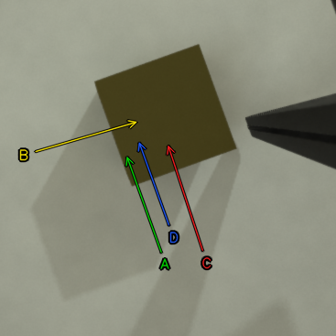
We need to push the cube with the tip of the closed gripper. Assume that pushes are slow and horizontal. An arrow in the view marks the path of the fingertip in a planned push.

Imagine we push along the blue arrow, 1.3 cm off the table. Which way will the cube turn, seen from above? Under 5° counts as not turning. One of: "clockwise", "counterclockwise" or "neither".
clockwise
